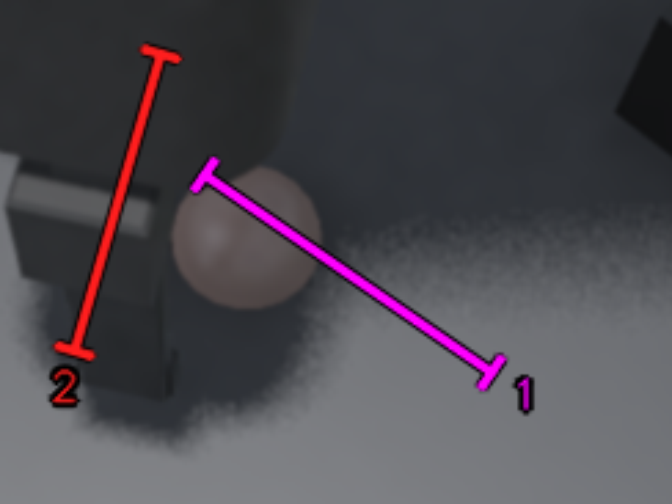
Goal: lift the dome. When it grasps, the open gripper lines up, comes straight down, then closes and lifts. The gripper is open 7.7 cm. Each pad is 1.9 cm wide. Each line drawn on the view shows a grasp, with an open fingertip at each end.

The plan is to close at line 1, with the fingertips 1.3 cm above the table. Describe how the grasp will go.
It slips out of the fingers as they lift.
